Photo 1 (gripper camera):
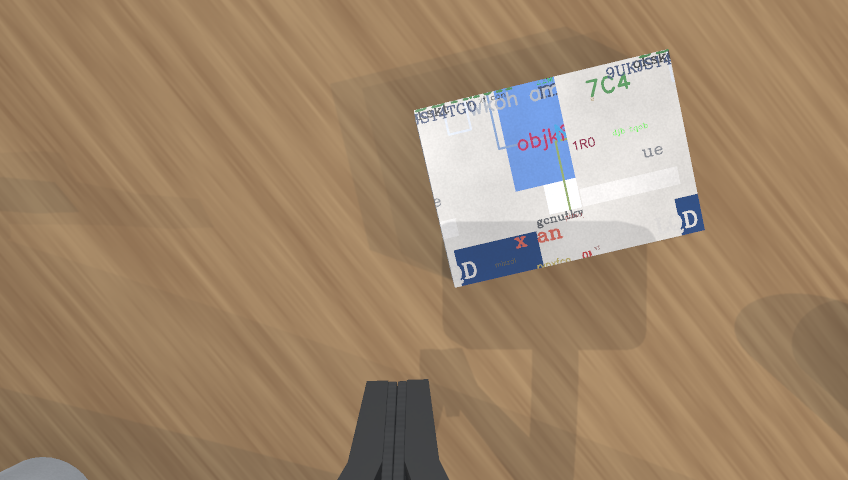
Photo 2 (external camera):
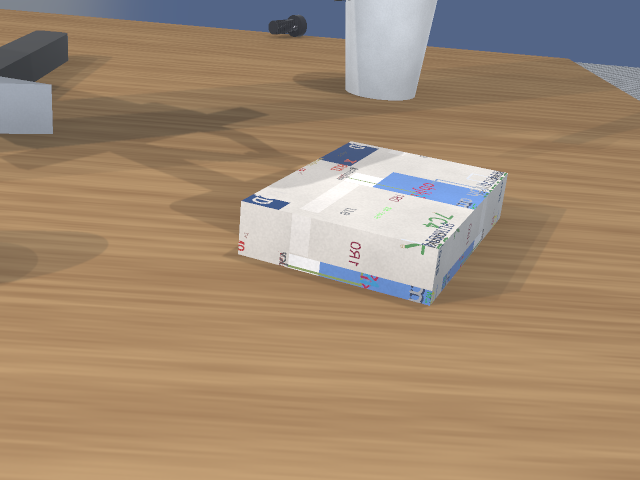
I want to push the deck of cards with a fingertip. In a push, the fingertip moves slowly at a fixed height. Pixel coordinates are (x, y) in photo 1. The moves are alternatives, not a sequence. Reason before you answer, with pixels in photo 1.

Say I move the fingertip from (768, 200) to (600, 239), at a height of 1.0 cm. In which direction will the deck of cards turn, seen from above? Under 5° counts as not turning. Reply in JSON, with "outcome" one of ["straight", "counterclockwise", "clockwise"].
Center of mass: (553, 172)
Looking along the push, its line passes 3.0 cm left of the center of mass.
Pushing on the left turns it clockwise.
Answer: {"outcome": "clockwise"}

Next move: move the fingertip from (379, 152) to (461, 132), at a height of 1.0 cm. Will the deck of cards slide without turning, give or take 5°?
Center of mass: (553, 172)
Looking along the push, its line passes 2.3 cm left of the center of mass.
Pushing on the left turns it clockwise.
Answer: No.

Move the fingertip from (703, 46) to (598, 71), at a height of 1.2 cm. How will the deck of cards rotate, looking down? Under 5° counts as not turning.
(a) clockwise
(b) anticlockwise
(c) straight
Center of mass: (553, 172)
Looking along the push, its line passes 3.3 cm right of the center of mass.
Pushing on the right turns it counterclockwise.
Answer: b

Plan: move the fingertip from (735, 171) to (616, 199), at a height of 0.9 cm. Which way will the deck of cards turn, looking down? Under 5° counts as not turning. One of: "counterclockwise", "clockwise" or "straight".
Center of mass: (553, 172)
Looking along the push, its line passes 1.6 cm left of the center of mass.
Pushing on the left turns it clockwise.
Answer: clockwise

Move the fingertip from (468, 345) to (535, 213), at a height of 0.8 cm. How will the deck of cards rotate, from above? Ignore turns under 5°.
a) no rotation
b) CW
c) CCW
Center of mass: (553, 172)
Looking along the push, its line passes 0.1 cm right of the center of mass.
The fingertip meets that side 40° from head-on, so it slides along it, and the force ends up left of the center of mass.
That turns it clockwise.
Answer: b

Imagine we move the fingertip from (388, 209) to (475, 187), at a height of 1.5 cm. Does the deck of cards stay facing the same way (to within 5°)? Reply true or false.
Center of mass: (553, 172)
Looking along the push, its line passes 0.2 cm left of the center of mass.
That leaves almost no lever to turn it.
Answer: true
